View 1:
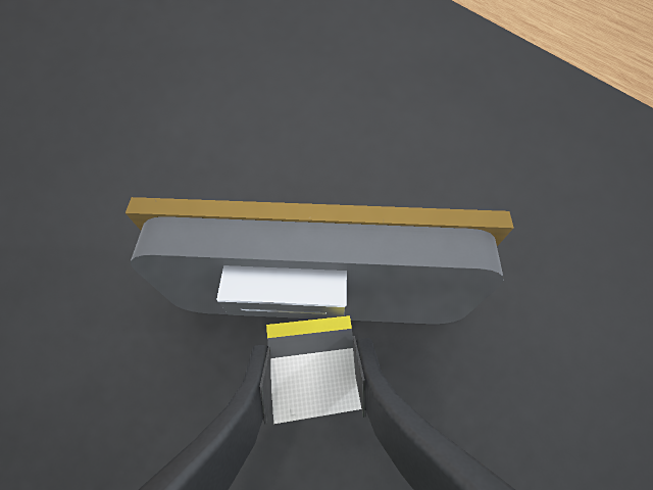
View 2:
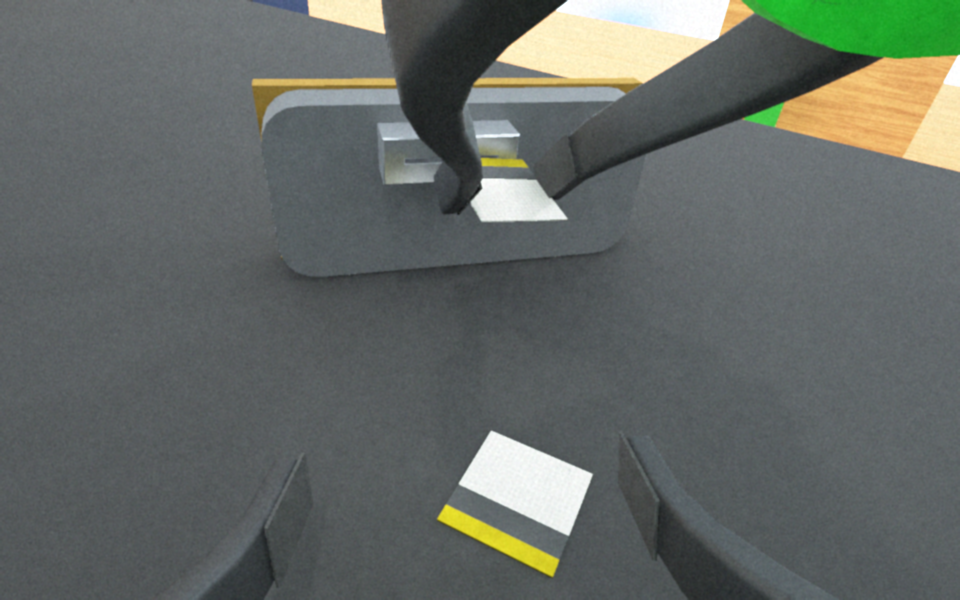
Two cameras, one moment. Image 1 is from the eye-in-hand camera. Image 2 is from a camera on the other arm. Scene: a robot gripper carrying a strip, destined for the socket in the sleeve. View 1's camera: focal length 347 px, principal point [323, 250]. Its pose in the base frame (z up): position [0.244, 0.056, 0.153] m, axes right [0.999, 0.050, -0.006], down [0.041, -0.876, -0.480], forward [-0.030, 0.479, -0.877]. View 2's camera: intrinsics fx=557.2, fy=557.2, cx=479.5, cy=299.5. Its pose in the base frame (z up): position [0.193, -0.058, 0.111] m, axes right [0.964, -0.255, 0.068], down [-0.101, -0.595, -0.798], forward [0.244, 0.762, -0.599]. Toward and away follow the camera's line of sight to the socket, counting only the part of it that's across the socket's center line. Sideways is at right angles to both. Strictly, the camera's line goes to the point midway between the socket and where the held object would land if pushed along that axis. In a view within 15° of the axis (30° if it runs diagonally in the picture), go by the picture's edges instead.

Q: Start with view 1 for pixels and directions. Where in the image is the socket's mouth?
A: [283, 311]
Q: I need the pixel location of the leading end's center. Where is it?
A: [309, 320]
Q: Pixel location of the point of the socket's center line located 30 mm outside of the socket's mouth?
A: [272, 414]
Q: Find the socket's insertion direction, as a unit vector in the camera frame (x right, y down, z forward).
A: [0.05, -0.88, 0.48]
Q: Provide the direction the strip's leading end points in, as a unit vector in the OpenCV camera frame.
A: [-0.12, -0.95, 0.29]
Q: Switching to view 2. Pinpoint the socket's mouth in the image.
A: [452, 159]
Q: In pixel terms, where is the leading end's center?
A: [483, 159]
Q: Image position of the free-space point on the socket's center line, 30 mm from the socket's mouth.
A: [478, 208]
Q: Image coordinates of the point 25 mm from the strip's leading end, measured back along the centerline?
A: [522, 213]
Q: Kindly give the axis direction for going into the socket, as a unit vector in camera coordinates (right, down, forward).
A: [-0.26, -0.59, 0.76]
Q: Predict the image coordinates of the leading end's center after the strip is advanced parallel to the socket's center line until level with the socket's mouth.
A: [481, 155]
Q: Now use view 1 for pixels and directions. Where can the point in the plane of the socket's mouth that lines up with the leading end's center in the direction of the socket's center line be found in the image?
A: [309, 311]
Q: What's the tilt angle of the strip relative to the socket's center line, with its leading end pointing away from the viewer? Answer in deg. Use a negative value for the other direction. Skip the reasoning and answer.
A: -11
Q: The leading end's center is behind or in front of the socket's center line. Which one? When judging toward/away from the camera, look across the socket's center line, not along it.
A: in front
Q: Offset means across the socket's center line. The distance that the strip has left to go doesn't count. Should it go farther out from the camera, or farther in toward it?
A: Farther out from the camera, 2 mm.
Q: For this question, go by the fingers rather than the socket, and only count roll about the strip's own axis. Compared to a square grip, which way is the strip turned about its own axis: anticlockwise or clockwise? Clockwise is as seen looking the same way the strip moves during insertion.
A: clockwise
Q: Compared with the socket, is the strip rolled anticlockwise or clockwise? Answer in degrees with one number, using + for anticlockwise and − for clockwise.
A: -11
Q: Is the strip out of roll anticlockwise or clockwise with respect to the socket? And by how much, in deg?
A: clockwise, 11°
